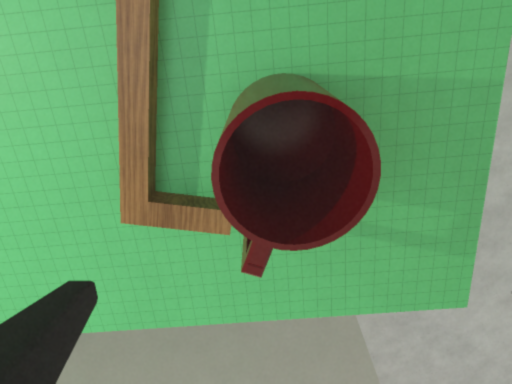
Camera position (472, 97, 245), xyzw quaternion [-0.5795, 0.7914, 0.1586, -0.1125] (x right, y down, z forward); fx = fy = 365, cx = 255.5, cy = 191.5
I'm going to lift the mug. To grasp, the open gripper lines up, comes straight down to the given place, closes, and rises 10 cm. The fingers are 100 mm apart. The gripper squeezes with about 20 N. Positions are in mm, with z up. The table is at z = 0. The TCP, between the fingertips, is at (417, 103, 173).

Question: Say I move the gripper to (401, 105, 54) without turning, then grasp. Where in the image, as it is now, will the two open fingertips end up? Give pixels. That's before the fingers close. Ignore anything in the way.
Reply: (193, 178) and (372, 176)

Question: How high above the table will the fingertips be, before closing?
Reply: 54 mm

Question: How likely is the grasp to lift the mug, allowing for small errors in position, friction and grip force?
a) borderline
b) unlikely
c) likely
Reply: c

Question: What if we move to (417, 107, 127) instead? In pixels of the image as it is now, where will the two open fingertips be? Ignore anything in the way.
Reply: (139, 211) and (417, 207)

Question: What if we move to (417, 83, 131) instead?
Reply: (198, 196) and (493, 192)
